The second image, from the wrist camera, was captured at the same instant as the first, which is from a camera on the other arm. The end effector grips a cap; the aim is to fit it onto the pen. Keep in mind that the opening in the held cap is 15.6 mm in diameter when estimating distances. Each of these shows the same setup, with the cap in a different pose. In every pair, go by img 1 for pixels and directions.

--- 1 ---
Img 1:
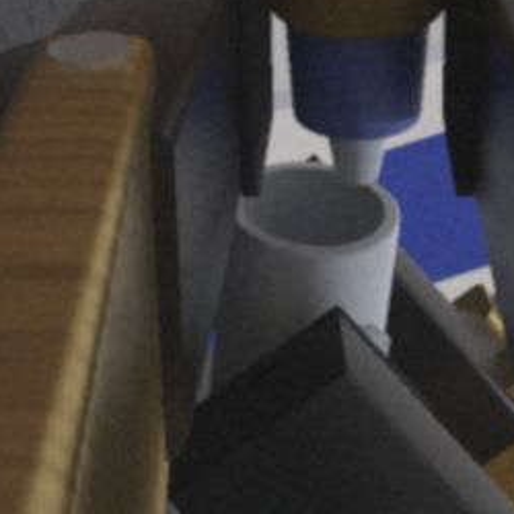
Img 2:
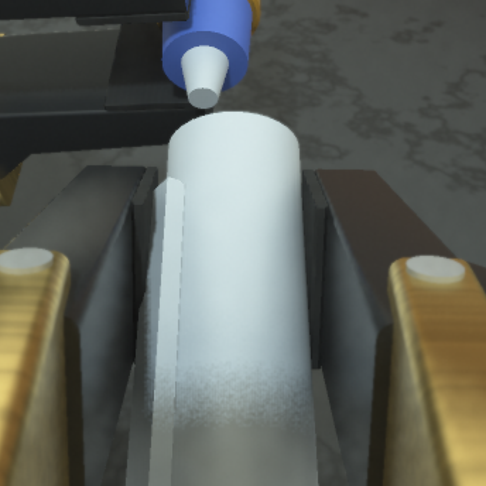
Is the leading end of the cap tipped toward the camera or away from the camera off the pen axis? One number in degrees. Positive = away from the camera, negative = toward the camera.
0
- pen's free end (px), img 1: (357, 174)
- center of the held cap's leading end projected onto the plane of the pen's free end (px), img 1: (313, 154)

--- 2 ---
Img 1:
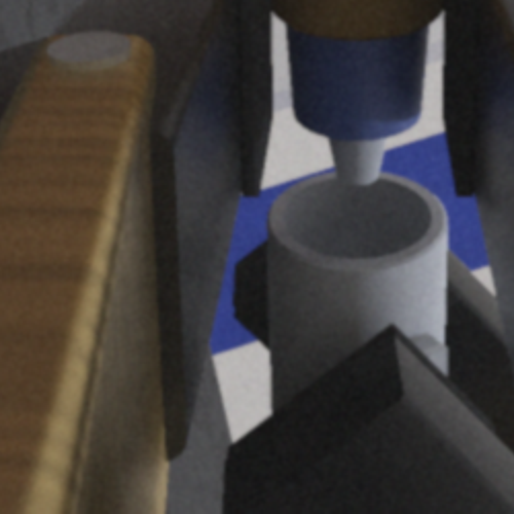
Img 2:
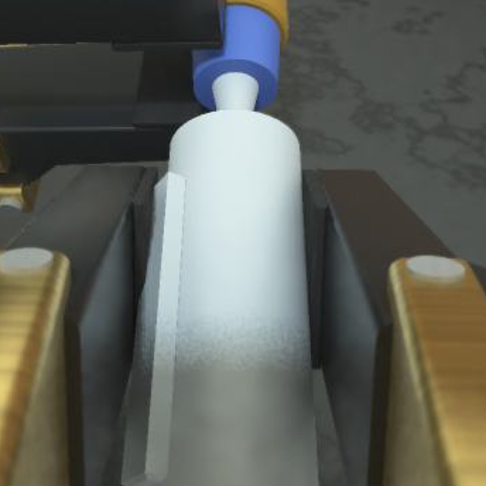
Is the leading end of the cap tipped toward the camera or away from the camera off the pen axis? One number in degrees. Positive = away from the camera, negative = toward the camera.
0
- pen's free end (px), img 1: (357, 174)
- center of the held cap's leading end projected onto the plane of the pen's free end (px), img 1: (357, 174)

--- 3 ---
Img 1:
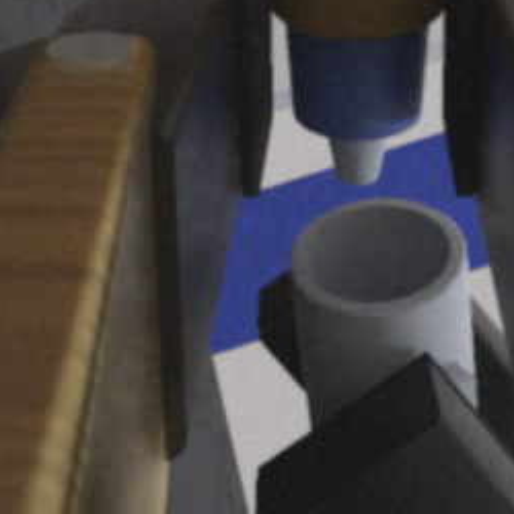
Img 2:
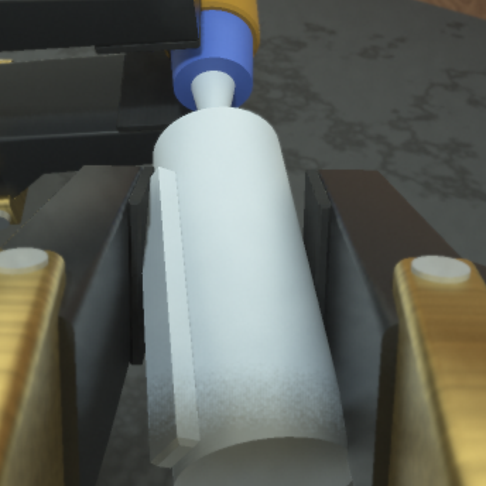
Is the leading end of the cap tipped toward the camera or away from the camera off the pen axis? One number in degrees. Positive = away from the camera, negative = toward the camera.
-5
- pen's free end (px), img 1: (357, 174)
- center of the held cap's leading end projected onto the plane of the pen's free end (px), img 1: (377, 173)

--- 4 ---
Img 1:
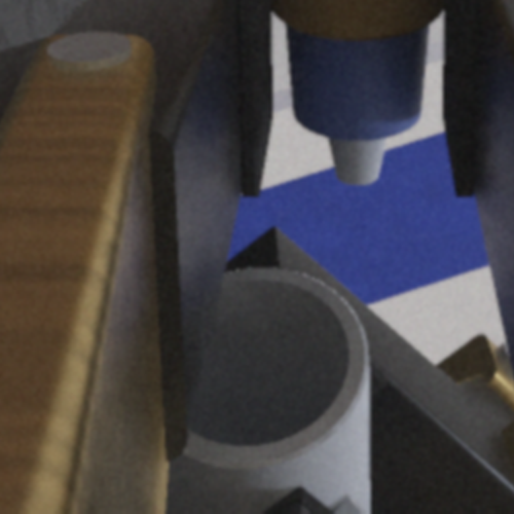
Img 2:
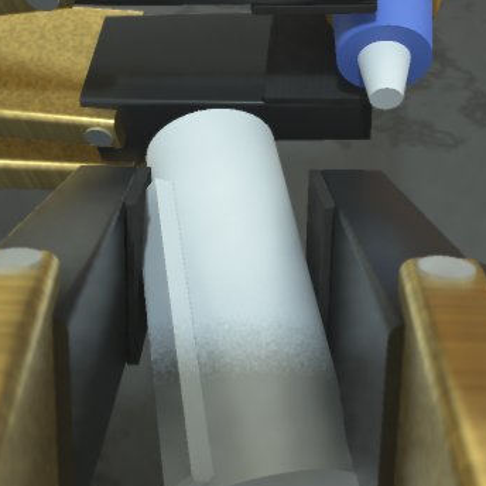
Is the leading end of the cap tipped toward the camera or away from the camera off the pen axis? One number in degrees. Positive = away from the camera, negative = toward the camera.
-14
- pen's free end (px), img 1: (357, 174)
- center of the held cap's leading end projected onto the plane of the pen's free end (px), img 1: (253, 331)
